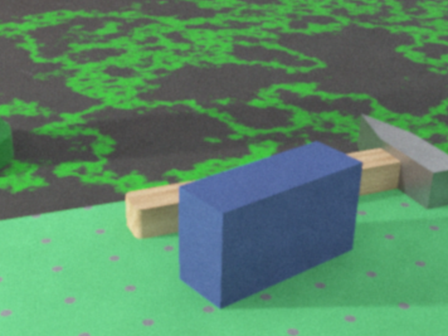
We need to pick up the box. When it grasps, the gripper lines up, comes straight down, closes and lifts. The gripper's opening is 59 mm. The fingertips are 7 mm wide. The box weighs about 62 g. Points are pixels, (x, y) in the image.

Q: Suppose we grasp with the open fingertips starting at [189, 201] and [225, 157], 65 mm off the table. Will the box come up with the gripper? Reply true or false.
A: false
